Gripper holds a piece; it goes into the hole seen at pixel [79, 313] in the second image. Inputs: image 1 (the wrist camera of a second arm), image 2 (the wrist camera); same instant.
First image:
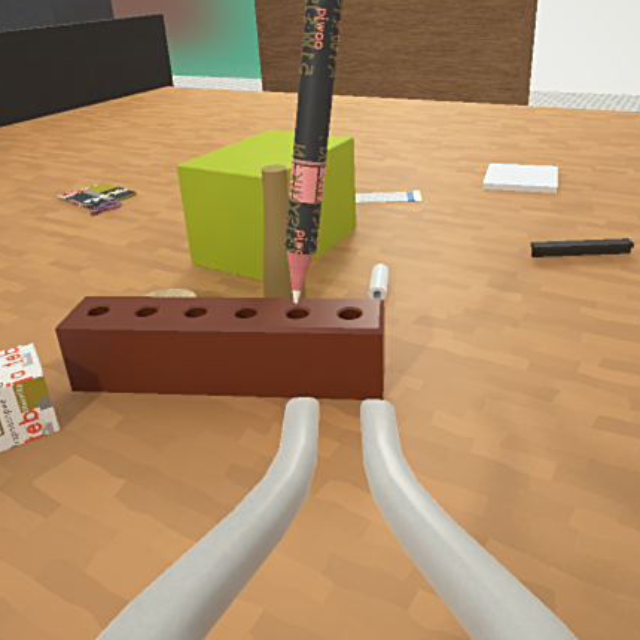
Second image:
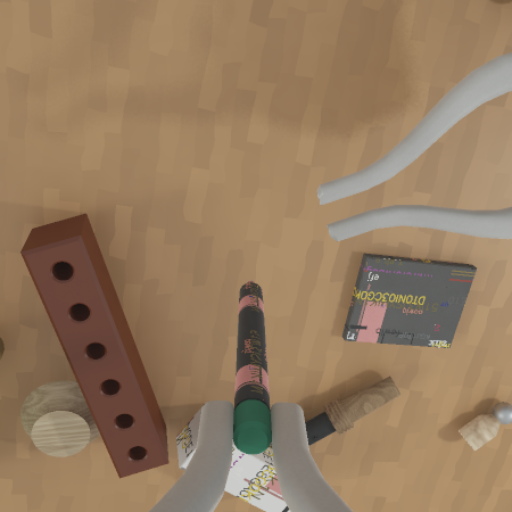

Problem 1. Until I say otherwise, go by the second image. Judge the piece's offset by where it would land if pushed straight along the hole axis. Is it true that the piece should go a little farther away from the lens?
Yes

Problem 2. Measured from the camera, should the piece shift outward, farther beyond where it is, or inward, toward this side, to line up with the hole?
Outward

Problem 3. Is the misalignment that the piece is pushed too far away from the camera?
No

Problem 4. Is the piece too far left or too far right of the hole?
right

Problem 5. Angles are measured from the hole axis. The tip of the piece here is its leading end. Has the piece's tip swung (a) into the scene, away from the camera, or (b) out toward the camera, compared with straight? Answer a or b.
a

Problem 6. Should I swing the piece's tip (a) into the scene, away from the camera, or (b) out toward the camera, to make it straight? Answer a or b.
b

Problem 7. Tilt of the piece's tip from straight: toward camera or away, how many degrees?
Away, 6°

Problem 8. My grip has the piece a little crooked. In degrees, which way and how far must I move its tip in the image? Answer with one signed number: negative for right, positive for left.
10°
